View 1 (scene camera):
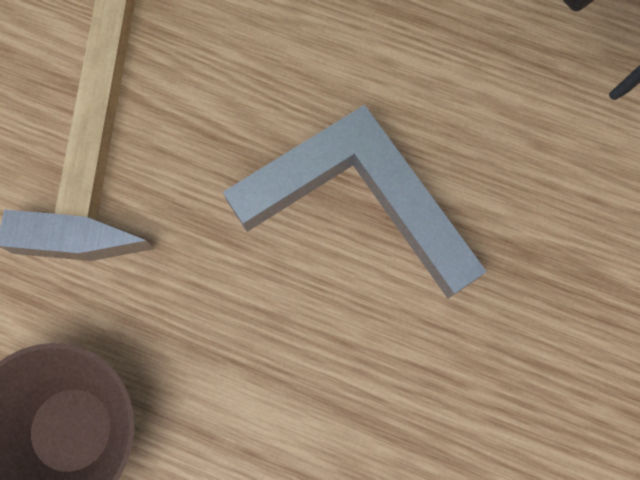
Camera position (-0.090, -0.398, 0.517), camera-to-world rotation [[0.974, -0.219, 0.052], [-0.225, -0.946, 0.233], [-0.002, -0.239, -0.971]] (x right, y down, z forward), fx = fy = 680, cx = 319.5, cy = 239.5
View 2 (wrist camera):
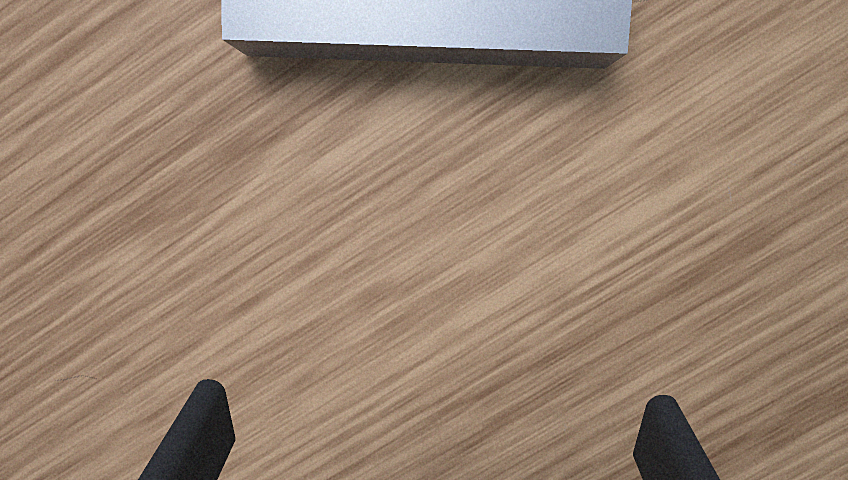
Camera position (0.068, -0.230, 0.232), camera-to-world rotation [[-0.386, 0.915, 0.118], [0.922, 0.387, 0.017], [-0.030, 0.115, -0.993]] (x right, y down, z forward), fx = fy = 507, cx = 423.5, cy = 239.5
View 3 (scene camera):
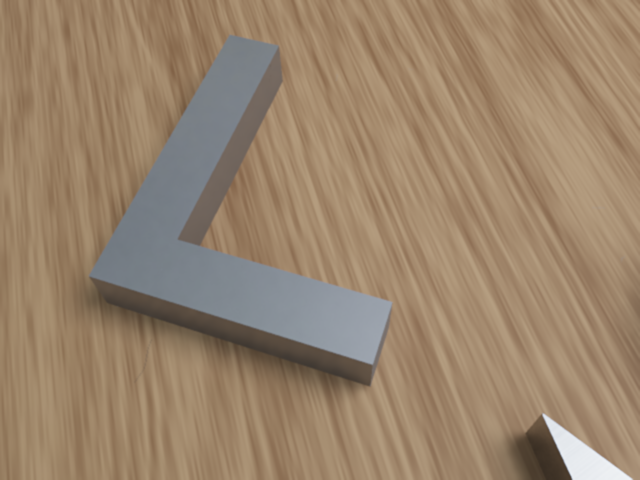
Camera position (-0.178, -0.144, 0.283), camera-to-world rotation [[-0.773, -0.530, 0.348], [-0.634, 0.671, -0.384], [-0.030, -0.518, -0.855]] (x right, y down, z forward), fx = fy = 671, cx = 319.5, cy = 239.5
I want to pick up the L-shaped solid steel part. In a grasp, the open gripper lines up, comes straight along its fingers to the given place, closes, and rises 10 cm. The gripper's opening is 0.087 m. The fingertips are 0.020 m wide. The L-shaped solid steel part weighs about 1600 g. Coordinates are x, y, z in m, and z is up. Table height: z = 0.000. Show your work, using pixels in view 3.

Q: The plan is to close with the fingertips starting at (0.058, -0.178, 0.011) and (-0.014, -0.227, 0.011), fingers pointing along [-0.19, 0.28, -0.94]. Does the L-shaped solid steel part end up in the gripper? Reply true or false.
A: Open fingertips: (7, 225) and (181, 236)
Their height above the table: 0.011 m
Way in: a finger hits the L-shaped solid steel part at (187, 192).
Answer: false
